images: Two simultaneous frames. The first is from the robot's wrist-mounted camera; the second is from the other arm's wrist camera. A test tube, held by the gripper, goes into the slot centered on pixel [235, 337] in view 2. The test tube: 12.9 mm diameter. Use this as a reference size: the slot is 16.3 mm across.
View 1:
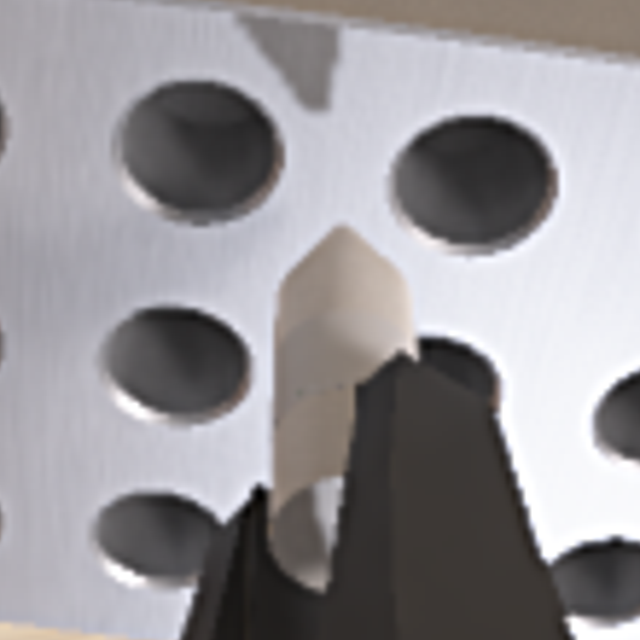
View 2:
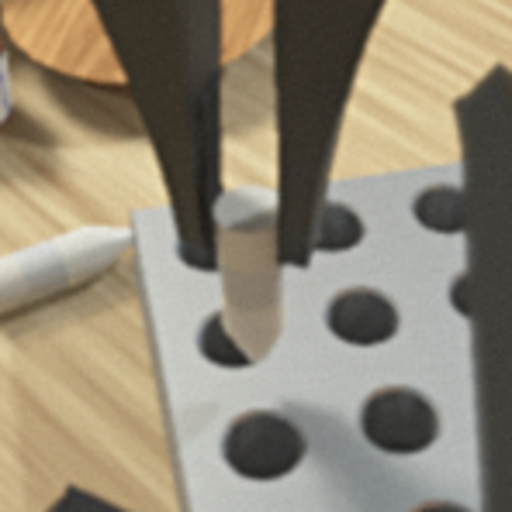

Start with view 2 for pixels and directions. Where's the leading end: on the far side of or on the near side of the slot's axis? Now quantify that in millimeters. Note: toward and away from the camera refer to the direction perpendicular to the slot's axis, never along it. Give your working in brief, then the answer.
View 2: leading end at (257, 356), slot at (235, 337)
View 1: leading end at (341, 237), slot at (472, 187)
Let g be the gap along the axis, d the offset away from view 2's camera, and s the offset to the right in view 2
s ≈ 4.7 mm
In view 2 it looks -4.2 mm out along the axis: 0.64 g + 0.77 d - 0.01 s = -4.2
In view 1 it looks -13.6 mm across the axis (right is positive): 0.89 d - 0.46 s = -13.6
Solving: g = 9.0 mm, d = -12.9 mm
Final answer: near side, 12.9 mm
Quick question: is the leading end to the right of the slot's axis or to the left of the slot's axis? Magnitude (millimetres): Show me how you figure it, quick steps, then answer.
Leading end at (257, 356), slot at (235, 337)
Gap along the axis ≈ 8.9 mm
Pushed straight in, it lands at (258, 383)
Its miss has a component of 21.8 px right
Scale that way ≈ 4.64 px/mm
Offset = 21.8 / 4.64 = 4.7 mm
Final answer: right, 4.7 mm
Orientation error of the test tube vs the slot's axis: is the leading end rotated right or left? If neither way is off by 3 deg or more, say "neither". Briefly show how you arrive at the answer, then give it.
Leading end at (257, 356)
30 mm back along its center line: (251, 256)
If it were straight, that would be at (257, 257)
The difference has a component of 5.2 px left
At about 5.2 px/mm, that's 5.2 / 5.2 = 1.0 mm
Its rear end leans asin(1.0 / 30) = 2° that way, so its leading end points right
Final answer: neither
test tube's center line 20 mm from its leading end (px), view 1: (345, 359)
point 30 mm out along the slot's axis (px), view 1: (494, 370)
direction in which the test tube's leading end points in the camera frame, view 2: [0.03, 0.75, 0.66]
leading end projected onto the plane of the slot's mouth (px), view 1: (342, 189)
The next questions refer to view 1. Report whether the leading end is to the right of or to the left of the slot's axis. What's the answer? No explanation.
left
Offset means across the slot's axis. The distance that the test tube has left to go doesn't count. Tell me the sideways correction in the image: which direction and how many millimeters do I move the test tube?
Right, 13.7 mm
